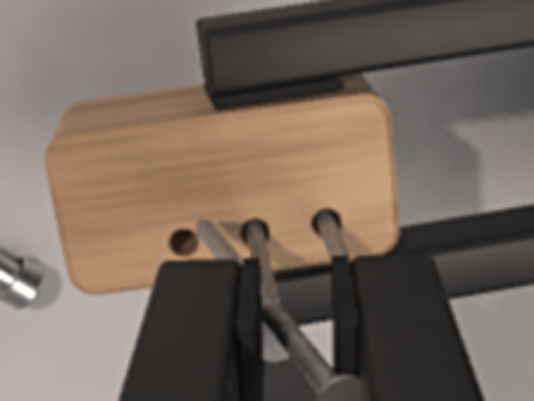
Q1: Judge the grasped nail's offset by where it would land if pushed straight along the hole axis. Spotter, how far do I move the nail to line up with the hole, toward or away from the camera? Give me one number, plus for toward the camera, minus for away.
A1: -8 mm

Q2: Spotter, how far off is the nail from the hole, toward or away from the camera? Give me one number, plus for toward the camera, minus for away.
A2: +8 mm

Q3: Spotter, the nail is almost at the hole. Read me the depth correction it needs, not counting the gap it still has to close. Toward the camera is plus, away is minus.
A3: -8 mm

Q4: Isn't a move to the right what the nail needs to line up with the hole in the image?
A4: No

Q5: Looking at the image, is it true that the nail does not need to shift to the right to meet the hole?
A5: Yes

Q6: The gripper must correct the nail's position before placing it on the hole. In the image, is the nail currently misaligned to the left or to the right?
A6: To the right

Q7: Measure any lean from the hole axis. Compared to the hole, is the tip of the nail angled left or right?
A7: Left.

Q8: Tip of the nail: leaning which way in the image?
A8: Left
